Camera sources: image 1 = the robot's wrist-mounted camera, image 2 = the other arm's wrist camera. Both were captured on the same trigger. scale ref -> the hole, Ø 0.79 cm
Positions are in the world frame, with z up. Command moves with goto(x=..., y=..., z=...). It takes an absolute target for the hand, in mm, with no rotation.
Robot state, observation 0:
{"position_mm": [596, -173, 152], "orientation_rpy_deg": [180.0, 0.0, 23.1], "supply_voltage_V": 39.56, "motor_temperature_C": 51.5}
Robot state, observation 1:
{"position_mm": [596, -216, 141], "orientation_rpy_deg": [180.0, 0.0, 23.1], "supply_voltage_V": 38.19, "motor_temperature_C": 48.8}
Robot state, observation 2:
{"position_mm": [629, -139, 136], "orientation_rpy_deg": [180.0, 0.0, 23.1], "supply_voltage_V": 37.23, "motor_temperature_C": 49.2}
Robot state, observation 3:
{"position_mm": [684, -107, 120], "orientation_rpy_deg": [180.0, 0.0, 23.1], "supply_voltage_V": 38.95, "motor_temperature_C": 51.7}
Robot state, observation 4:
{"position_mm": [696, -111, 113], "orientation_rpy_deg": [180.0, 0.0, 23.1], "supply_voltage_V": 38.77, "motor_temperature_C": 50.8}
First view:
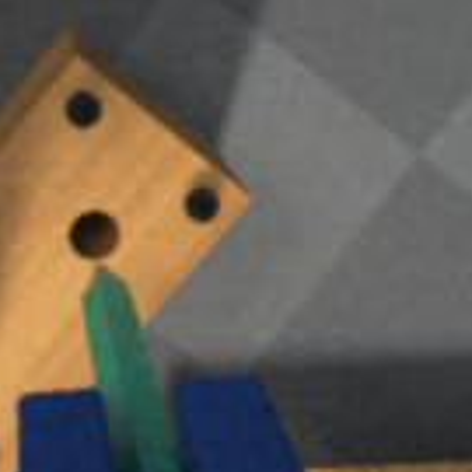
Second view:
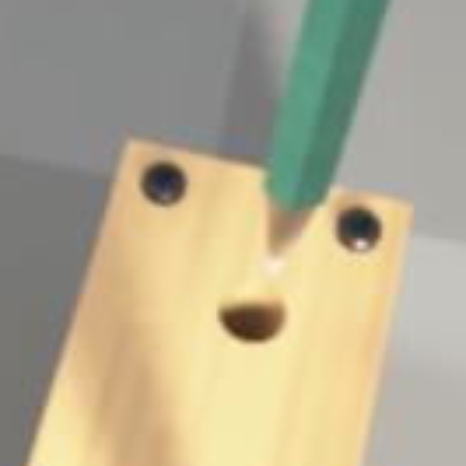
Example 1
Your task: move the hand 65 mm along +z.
goto(x=696, y=-111, z=178)
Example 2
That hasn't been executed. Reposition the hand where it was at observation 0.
goto(x=596, y=-173, z=152)
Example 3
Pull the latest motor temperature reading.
50.8 C
